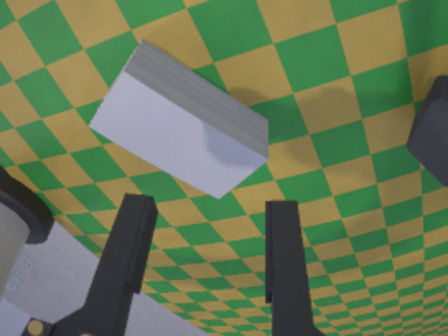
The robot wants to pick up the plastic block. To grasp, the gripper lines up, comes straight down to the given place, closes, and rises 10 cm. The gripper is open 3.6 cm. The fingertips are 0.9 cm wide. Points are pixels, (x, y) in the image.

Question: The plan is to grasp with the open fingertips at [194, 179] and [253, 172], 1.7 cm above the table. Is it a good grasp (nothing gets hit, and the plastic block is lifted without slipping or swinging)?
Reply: No
